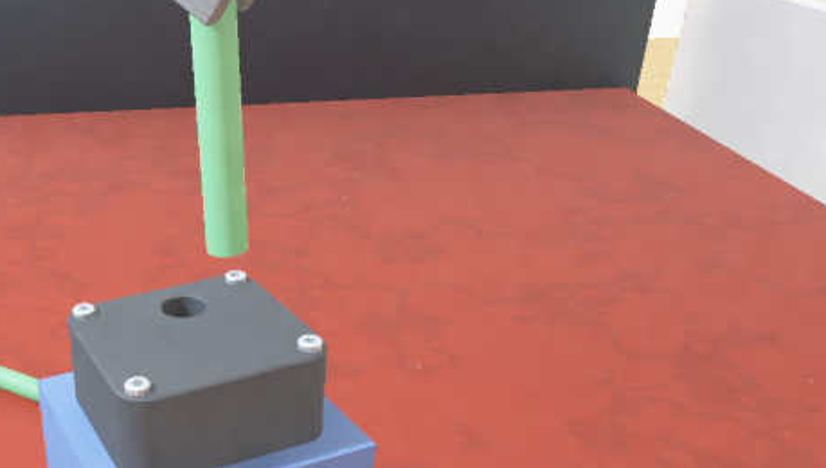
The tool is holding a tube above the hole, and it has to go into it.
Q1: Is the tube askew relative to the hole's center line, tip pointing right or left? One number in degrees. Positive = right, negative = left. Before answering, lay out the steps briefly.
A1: Tip at [227, 248]
50 mm back along its center line: [216, 67]
If it were straight, that would be at [226, 68]
The difference has a component of 9.9 px left
At about 3.97 px/mm, that's 9.9 / 3.97 = 2.5 mm
Its back end leans asin(2.5 / 50) = 3° that way, so its tip points right
Answer: 3
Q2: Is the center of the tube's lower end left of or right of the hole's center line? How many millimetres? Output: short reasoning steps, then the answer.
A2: Tip at [227, 248], hole at [184, 305]
Gap along the axis ≈ 17.3 mm
Pushed straight in, it lands at [227, 303]
Its miss has a component of 43.7 px right
Scale that way ≈ 3.47 px/mm
Offset = 43.7 / 3.47 = 12.6 mm
Answer: Right, 12.6 mm
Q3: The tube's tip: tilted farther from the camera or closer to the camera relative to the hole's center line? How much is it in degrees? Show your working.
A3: If it were straight, the tube would be seen about 66° from end-on
It's seen about 67° from end-on
Its back end leans 67 - 66 = 1° farther from the camera, so its tip points closer to the camera
Answer: Closer, 1°
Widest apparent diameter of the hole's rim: 46 px
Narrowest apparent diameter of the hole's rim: 21 px
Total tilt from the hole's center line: 3°
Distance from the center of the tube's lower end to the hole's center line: 12.6 mm
